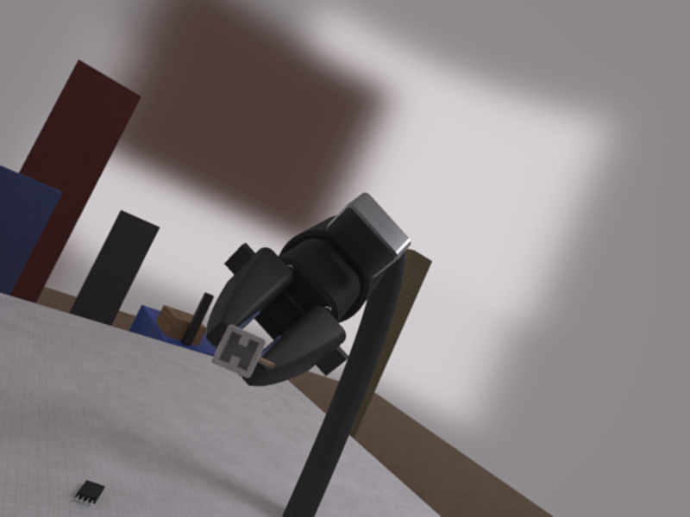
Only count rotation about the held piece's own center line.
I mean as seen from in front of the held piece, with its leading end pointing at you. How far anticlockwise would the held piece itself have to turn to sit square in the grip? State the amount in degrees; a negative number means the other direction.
-24
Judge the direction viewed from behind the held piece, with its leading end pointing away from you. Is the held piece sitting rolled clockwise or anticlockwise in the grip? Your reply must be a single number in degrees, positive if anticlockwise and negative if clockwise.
-24
